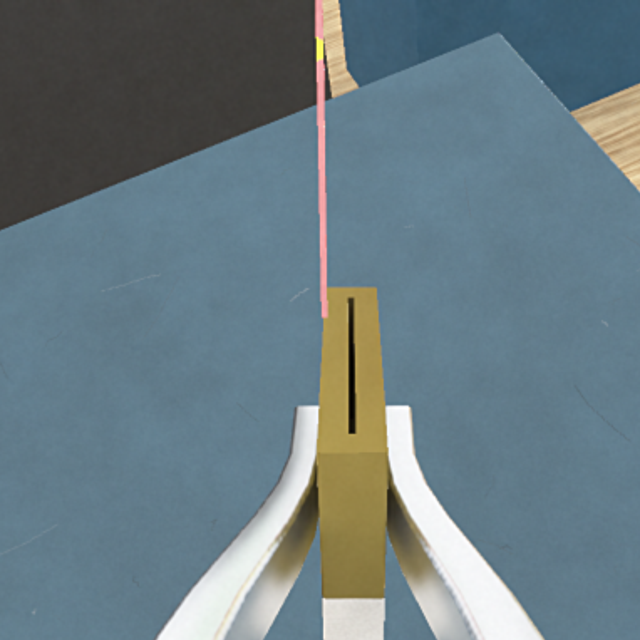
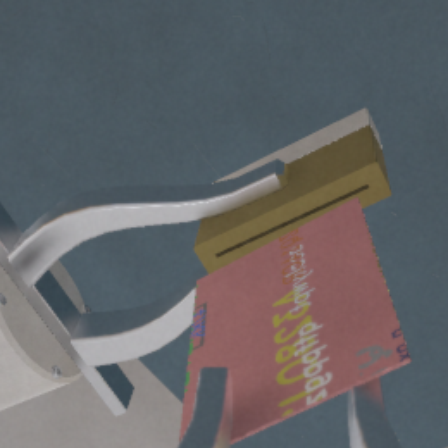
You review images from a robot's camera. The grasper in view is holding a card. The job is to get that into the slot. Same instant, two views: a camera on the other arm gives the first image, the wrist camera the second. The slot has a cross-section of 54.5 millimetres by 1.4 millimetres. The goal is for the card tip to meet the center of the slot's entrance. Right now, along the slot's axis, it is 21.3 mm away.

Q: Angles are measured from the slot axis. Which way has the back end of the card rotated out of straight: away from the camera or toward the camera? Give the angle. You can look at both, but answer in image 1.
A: Away from the camera, 4.2°
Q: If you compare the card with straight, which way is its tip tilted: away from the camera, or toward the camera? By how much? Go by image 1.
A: Toward the camera, 4.2 degrees
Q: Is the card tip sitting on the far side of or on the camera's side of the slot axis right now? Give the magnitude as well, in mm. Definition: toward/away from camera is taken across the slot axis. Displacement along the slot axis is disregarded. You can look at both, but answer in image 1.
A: camera's side, 2 mm
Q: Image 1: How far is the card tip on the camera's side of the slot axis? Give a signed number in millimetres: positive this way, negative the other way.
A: 2
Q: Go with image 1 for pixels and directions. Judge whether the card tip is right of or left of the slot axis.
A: left
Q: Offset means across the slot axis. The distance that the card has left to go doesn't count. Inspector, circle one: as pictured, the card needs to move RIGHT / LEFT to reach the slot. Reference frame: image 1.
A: Right
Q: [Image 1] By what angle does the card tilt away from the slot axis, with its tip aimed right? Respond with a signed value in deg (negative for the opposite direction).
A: -0.5
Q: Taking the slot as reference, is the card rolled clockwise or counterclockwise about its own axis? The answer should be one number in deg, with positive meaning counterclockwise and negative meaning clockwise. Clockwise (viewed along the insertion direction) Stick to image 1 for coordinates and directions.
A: 1.6
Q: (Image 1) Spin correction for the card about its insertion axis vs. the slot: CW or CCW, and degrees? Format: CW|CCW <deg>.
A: CW 1.6
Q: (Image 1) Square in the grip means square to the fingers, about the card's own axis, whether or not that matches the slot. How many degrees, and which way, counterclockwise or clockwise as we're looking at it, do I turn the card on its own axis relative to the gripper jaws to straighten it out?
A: 27.6 degrees clockwise
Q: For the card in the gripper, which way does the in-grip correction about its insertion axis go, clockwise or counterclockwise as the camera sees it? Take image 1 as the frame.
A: clockwise
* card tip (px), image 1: [324, 261]
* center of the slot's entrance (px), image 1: [351, 355]
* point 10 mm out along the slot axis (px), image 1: [351, 311]
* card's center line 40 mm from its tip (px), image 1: [320, 23]
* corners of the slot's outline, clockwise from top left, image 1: [348, 298], [354, 298], [356, 430], [348, 430]
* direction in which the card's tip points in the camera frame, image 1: [0.00, 0.87, 0.49]
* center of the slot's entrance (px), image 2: [289, 222]
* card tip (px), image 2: [275, 240]
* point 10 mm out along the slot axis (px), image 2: [289, 235]
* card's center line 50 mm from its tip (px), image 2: [282, 326]
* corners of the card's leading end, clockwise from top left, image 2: [200, 278], [353, 198], [354, 201], [202, 280]
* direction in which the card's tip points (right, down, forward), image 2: [-0.02, -0.54, 0.84]
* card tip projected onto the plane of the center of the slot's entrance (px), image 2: [278, 211]
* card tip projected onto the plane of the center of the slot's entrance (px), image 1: [326, 360]
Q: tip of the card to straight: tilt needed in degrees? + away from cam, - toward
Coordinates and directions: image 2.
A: -1.8°
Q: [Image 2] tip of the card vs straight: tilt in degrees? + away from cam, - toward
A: +1.8°
